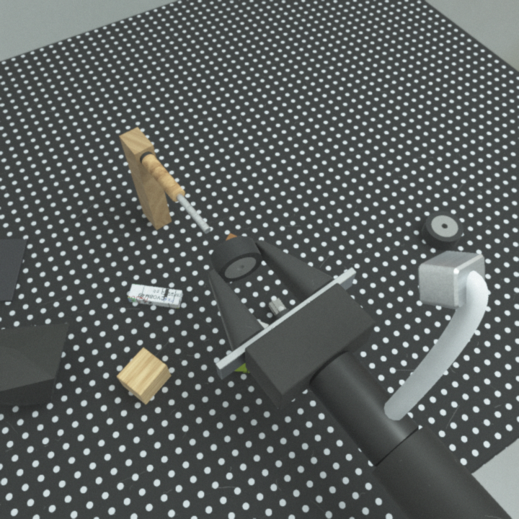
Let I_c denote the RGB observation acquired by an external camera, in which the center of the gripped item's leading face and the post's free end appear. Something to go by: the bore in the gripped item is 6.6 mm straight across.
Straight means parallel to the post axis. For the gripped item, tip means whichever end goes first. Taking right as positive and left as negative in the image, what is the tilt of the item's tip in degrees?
11°
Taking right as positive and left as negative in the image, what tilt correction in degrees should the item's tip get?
-11°
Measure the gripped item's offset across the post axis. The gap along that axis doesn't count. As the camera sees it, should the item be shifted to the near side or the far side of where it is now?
the near side
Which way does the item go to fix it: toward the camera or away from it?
Toward the camera, 3.6 mm.
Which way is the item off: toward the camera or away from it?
Away from the camera, 3.6 mm.
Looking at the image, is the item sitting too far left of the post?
No
